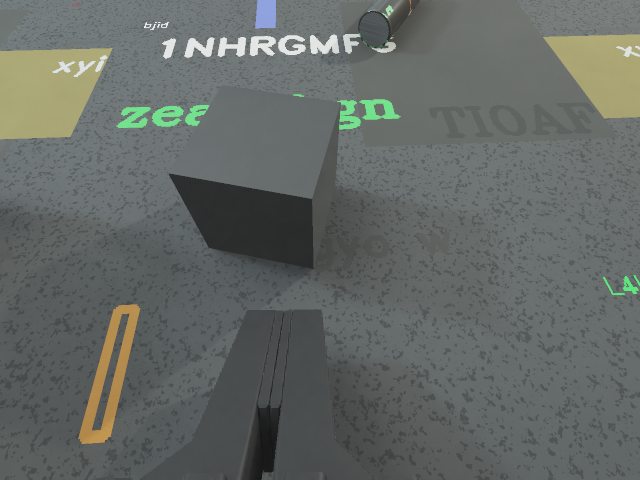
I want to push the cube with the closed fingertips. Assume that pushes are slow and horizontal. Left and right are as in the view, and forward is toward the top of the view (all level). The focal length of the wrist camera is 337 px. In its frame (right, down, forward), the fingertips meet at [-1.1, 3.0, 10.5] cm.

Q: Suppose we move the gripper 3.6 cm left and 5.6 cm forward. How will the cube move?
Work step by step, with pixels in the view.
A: The push goes from [285, 337] to [203, 195].
In the view, it goes mostly up.
The center of mass is at [269, 180]. Projected to the push's height, it's at [272, 198].
The push's line passes left of the center of mass.
Pushing up, left of the center of mass, turns it clockwise.
Answer: It slides, and turns clockwise by about 35° (seen from above).
